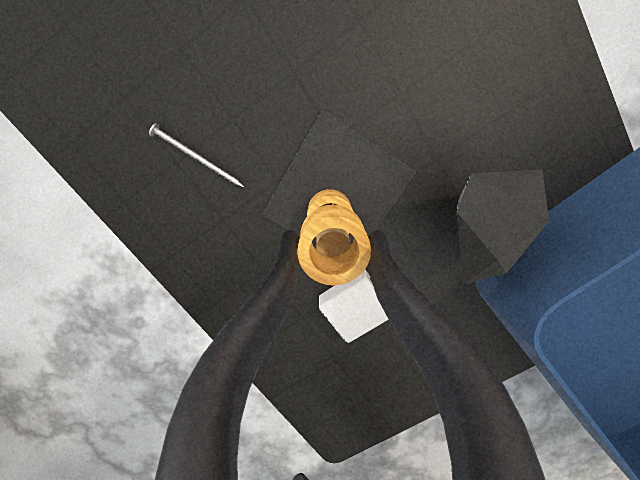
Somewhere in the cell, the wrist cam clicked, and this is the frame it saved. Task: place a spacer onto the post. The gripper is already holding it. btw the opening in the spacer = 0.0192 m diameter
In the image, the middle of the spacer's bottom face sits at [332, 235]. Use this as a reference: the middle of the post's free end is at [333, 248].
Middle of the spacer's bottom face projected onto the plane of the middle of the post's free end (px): [332, 235]
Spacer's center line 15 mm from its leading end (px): [333, 247]
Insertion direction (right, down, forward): [0.00, -0.32, 0.95]
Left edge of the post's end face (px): [316, 250]
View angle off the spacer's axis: 18°
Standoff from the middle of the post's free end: 0.3 mm
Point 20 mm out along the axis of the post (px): [335, 265]
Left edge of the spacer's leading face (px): [300, 239]
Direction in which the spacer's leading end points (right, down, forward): [0.00, -0.32, 0.95]
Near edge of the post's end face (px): [331, 231]
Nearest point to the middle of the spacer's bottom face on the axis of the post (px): [333, 248]
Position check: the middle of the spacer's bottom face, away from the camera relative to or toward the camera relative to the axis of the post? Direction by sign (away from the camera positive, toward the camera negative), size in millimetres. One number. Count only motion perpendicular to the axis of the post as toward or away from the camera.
-5.9
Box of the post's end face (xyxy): [316, 231, 351, 264]
